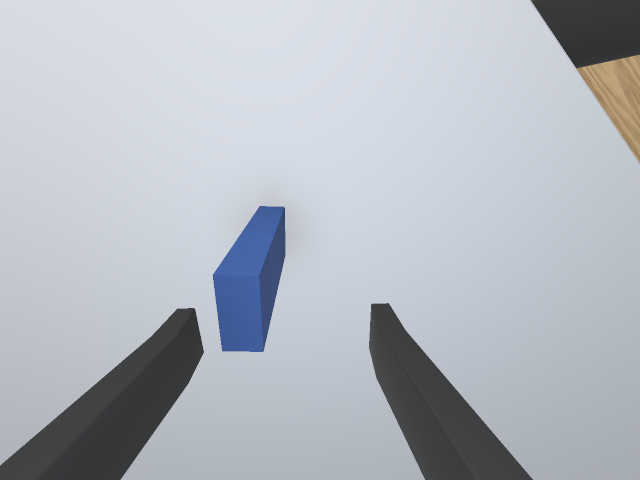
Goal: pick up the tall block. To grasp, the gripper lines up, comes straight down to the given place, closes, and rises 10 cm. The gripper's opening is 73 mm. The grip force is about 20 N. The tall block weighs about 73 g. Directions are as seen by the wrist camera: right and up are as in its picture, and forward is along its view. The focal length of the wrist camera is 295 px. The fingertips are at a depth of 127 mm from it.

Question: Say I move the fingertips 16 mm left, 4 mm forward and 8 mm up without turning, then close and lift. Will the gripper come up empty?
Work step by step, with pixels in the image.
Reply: Open fingertips: (166, 310) and (331, 306)
Their height above the table: 106 mm
Way in: clear.
The fingers overlap it by 3 mm from their tips.
Width at the pads: 19 mm
Once gripped, the pads press on it head-on.
Weight: about 73 g
Center of mass: (261, 261), 2 mm horizontally from the middle of where it's gripped
The pads can hold that.
Answer: No

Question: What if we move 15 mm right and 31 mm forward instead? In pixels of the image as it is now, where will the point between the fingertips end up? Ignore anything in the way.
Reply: (319, 311)

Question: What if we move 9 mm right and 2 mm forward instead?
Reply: (306, 328)

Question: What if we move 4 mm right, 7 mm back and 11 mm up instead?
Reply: (292, 307)

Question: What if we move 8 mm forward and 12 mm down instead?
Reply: (287, 349)

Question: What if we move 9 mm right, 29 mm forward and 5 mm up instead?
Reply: (309, 302)

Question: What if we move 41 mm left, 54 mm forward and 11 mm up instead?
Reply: (228, 284)
